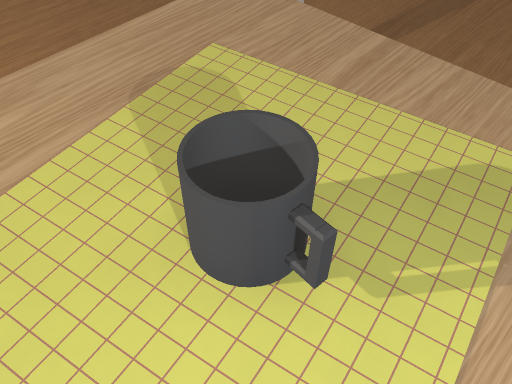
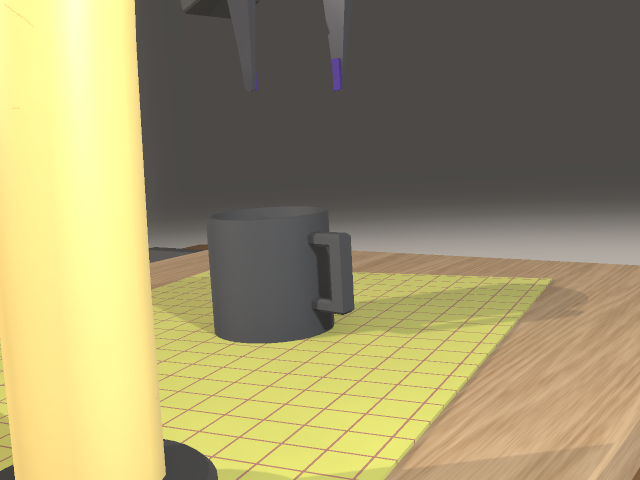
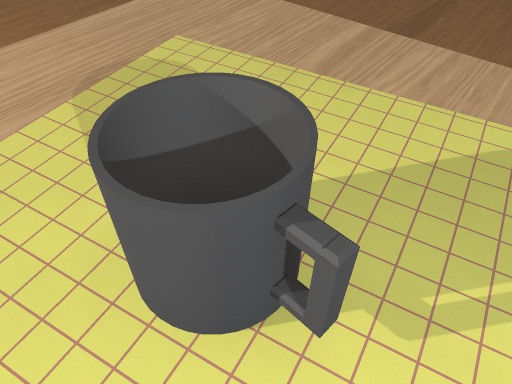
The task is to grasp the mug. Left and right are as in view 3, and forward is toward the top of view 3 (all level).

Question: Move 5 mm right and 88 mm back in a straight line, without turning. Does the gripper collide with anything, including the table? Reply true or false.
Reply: false
